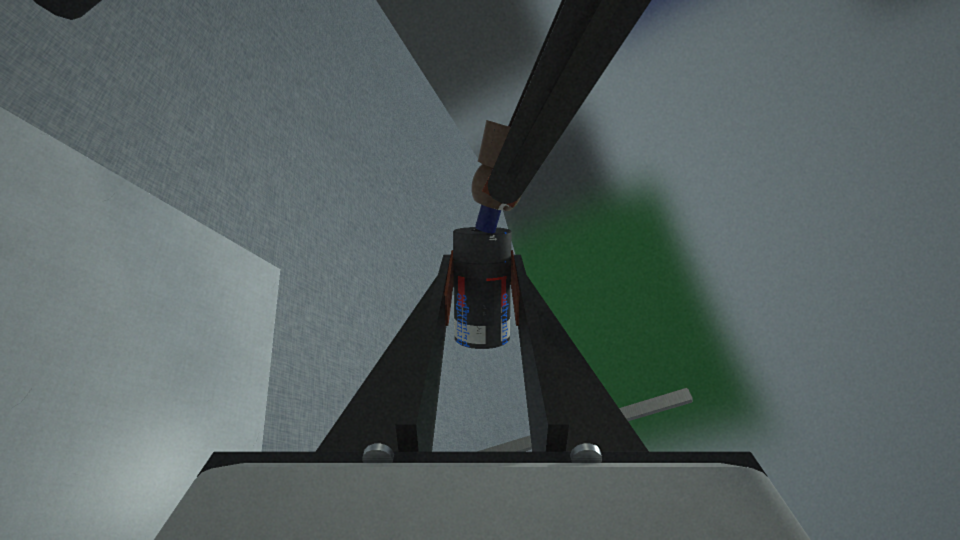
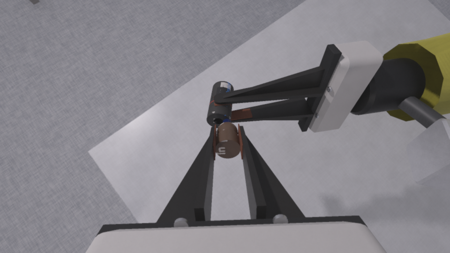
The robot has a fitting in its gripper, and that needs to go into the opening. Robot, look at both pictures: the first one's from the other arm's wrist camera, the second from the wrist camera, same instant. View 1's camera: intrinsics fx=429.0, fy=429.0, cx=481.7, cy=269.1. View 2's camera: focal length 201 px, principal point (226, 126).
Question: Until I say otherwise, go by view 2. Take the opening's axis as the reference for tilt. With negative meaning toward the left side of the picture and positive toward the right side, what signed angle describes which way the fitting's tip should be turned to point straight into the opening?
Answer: +5°

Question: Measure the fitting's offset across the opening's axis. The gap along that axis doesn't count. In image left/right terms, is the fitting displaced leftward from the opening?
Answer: No

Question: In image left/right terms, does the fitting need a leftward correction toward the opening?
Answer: Yes

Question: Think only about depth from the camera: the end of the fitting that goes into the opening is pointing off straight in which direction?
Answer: Away from the camera

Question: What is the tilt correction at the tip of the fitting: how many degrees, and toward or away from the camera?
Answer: 16° toward the camera

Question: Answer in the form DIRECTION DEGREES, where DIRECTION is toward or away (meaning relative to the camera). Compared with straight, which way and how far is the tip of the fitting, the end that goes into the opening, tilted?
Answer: away 16

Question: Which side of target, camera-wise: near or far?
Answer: Near.
